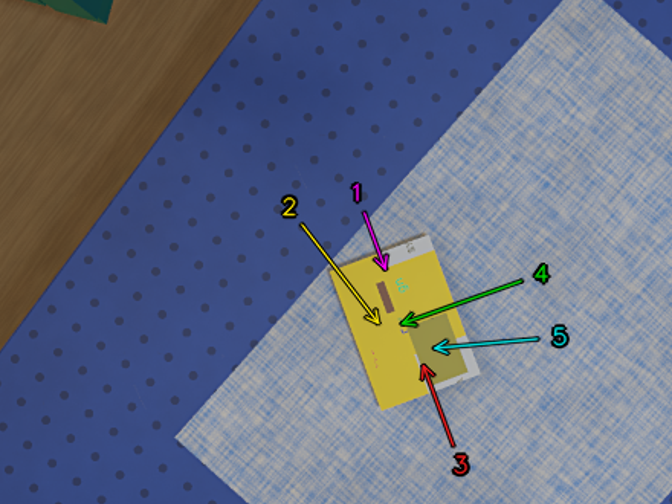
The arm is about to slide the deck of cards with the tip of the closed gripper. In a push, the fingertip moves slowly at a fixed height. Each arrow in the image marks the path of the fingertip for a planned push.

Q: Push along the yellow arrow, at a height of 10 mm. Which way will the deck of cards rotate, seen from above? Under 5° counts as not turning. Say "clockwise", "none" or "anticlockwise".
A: anticlockwise
